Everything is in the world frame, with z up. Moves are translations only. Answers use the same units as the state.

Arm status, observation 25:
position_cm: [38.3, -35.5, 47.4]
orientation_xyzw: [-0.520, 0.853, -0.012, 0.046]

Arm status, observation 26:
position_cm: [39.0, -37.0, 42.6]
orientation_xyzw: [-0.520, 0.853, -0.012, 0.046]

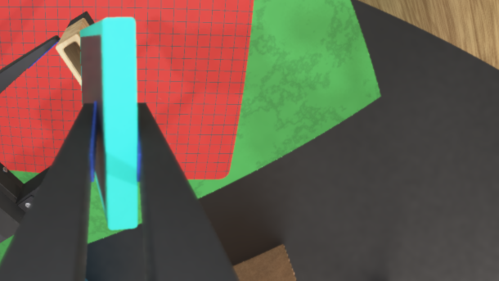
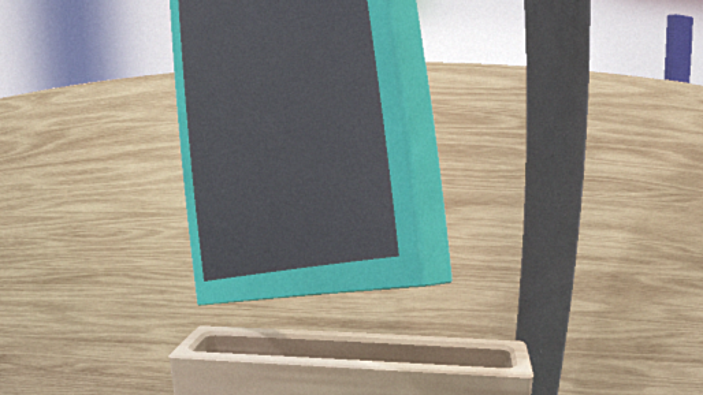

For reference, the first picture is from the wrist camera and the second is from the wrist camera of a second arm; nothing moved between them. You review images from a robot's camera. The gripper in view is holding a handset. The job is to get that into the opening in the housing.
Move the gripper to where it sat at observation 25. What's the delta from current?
[-0.7, 1.5, 4.8]
